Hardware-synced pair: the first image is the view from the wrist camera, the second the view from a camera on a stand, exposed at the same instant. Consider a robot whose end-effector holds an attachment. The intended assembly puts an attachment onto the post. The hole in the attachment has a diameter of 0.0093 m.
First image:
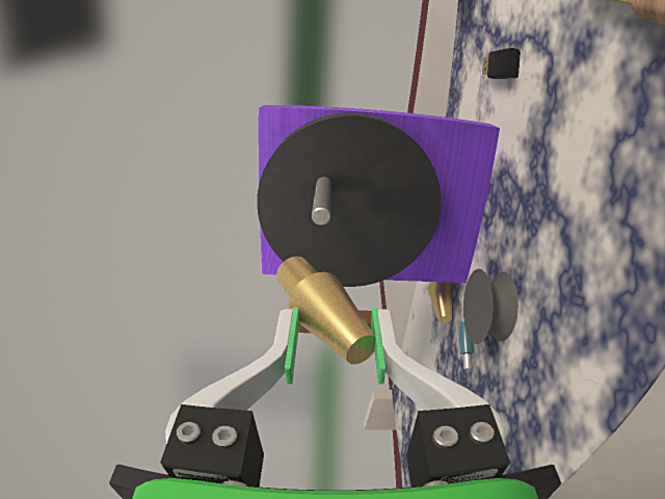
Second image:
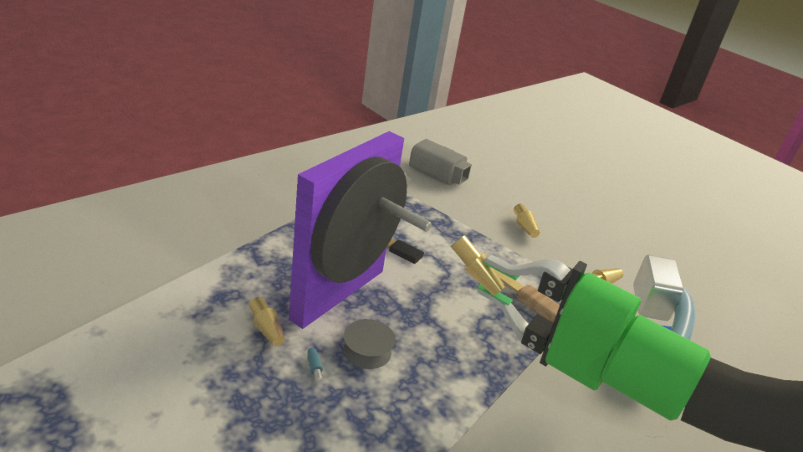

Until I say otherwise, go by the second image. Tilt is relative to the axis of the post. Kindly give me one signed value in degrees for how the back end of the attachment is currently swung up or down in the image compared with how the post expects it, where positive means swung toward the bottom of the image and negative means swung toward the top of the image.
+23°
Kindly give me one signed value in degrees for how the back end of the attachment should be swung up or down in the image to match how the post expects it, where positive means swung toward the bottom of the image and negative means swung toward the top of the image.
-23°
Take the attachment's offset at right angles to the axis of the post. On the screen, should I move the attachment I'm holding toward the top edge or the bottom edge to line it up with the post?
bottom
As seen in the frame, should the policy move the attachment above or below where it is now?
Below
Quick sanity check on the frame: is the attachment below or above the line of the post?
Above
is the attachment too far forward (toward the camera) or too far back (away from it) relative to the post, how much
too far forward, 13.8 mm
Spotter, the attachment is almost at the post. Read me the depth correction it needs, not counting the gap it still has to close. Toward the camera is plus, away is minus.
-13.8 mm
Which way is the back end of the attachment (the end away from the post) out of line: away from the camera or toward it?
Away from the camera
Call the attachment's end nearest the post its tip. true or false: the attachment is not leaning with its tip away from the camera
true
